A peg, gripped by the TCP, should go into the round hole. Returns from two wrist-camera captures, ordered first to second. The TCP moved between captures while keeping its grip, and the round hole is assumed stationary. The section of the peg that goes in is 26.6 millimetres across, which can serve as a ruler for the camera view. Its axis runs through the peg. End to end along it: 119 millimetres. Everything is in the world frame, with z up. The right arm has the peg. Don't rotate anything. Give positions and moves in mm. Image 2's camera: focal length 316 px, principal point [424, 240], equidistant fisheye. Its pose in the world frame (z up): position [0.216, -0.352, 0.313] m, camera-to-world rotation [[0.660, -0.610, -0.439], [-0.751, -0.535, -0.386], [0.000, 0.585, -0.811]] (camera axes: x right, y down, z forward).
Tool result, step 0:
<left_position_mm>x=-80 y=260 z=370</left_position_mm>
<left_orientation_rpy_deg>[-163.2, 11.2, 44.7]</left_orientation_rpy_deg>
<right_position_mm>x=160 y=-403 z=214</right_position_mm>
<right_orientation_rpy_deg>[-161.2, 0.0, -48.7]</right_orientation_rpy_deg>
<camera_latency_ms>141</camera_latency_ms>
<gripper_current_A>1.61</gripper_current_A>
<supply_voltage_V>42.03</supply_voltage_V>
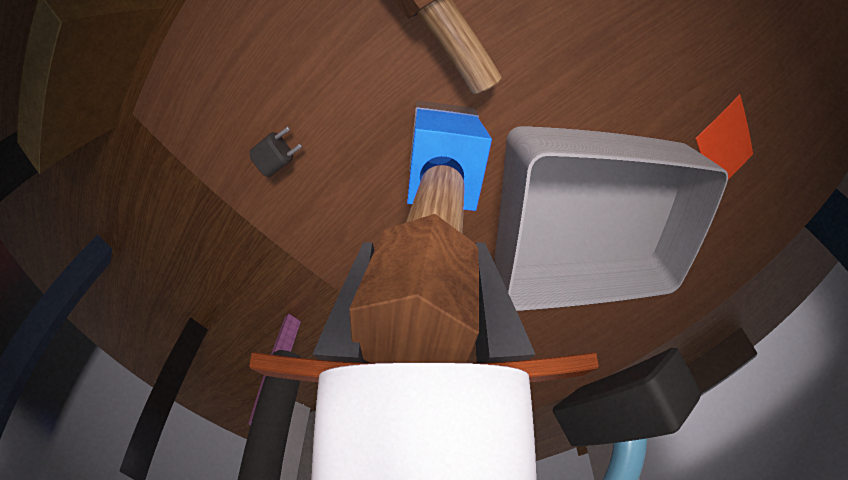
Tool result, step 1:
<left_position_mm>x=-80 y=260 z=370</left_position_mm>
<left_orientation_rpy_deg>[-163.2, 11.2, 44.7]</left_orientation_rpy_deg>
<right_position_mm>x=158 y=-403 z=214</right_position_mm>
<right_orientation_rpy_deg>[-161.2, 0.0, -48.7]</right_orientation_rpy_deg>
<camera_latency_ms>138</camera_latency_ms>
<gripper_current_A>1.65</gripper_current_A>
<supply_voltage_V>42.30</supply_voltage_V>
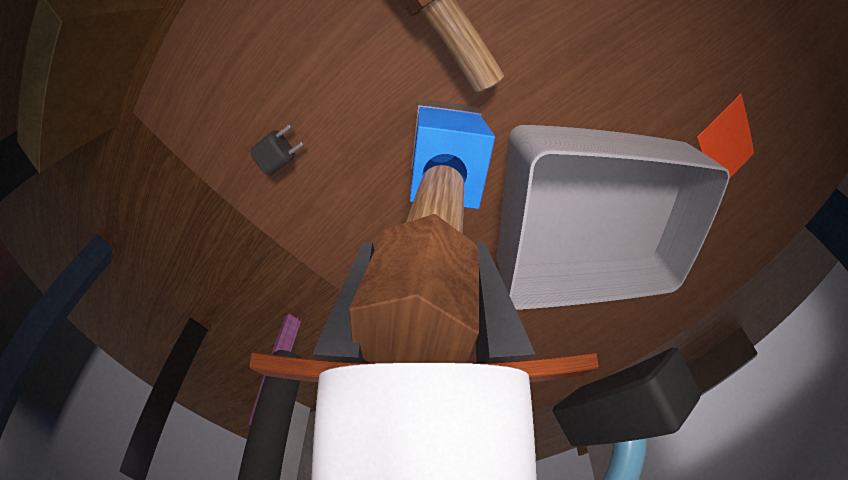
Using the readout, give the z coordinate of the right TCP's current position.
214
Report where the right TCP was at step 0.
x=160 y=-403 z=214
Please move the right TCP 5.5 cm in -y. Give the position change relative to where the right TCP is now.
x=0 y=-55 z=0
